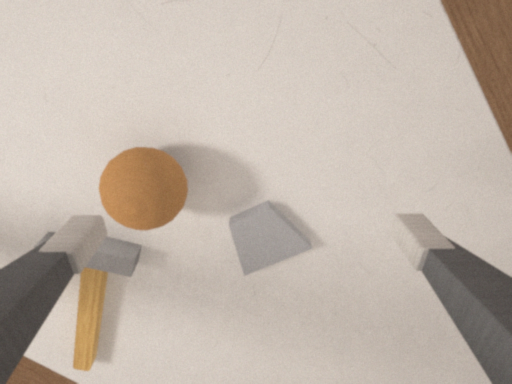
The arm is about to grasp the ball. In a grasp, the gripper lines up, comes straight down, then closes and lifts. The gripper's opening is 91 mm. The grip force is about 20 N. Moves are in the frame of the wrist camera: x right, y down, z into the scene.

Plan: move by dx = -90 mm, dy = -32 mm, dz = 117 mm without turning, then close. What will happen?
A finger catches its edge, and pushes it aside.
